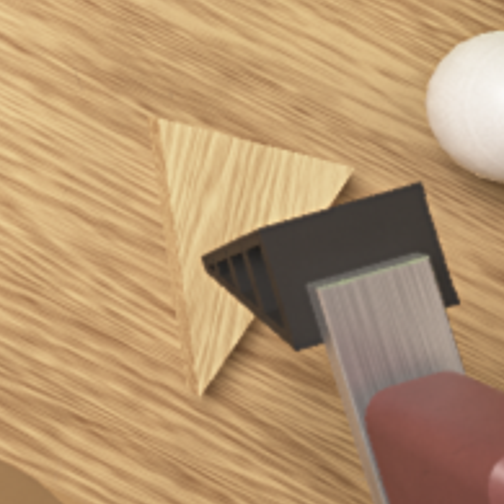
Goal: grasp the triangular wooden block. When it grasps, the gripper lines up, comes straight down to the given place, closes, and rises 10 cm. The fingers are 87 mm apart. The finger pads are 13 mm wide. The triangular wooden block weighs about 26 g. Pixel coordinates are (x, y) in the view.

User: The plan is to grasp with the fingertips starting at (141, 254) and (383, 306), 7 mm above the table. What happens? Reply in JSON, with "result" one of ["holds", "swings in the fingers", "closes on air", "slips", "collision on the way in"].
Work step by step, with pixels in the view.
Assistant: Way in: clear.
The fingers overlap it by 6 mm from their tips.
Width at the pads: 36 mm
Once gripped, the pads press on it about 20° from head-on.
Weight: about 26 g
Center of mass: (230, 224), 17 mm horizontally from the middle of where it's gripped
The pads can hold that.
Answer: {"result": "holds"}
